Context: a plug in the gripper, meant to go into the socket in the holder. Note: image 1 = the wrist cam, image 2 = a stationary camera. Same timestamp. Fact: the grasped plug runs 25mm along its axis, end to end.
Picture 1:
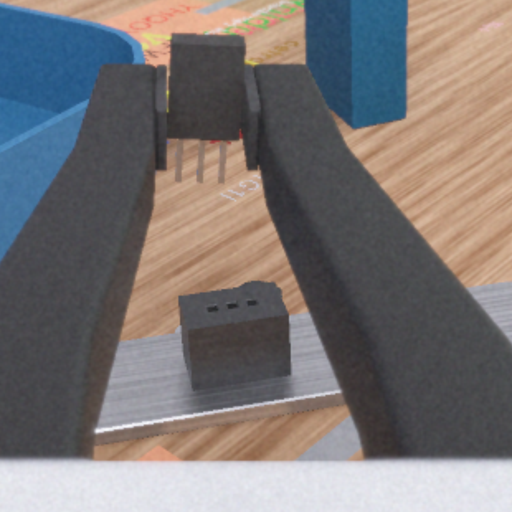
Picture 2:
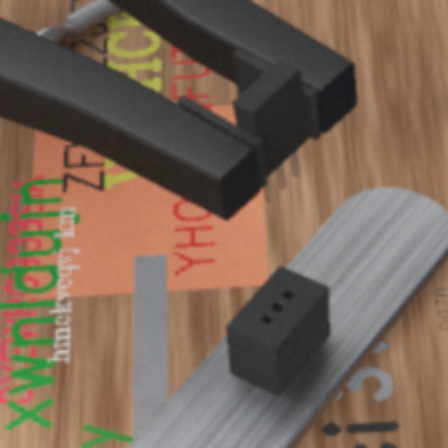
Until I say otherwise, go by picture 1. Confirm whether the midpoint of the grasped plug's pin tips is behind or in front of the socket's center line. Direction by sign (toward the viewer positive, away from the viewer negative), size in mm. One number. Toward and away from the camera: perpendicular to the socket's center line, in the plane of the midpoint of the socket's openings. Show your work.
Picture 1: leading end at [199, 181], socket at [232, 305]
Picture 2: leading end at [282, 187], socket at [277, 306]
Let g be the gap along the axis, d the offset away from picture 1's camera, and s the offset to the right in picture 1
s ≈ -4.0 mm
In picture 1 it looks 20.1 mm out along the axis: 0.83 g + 0.56 d + 0.01 s = 20.1
In picture 2 it looks 20.0 mm out along the axis: 0.69 g - 0.5 d - 0.52 s = 20.0
Solving: g = 25.1 mm, d = -1.2 mm
=> 1.2
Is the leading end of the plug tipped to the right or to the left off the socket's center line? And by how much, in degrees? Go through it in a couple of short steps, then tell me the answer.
Leading end at [199, 181]
20 mm back along its center line: [206, 67]
If it were straight, that would be at [190, 67]
The difference has a component of 15.6 px to the right
At about 6.42 px/mm, that's 15.6 / 6.42 = 2.4 mm
Its rear end leans asin(2.4 / 20) = 7° that way, so its leading end points to the left
=> left, 7°
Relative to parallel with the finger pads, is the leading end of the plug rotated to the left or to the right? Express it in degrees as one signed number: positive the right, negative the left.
-2
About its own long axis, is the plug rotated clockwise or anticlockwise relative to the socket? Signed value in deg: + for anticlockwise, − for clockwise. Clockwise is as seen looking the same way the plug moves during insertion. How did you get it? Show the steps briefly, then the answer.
Across its leading end, its midline runs from [174, 180] to [224, 182]
Matched to the socket, that would run from [175, 182] to [223, 180]
So it's rolled about 8° clockwise
=> -8
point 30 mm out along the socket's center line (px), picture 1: [222, 150]
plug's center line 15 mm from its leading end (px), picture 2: [273, 127]
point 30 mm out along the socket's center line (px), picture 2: [271, 182]
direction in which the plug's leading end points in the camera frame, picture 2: [0.13, 0.59, 0.79]
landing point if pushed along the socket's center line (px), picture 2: [287, 290]
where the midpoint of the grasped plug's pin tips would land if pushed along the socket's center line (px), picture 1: [209, 310]
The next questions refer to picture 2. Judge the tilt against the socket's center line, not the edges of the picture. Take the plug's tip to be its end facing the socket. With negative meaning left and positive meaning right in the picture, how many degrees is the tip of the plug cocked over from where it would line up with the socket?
4°
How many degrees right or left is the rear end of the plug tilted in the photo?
4° left.
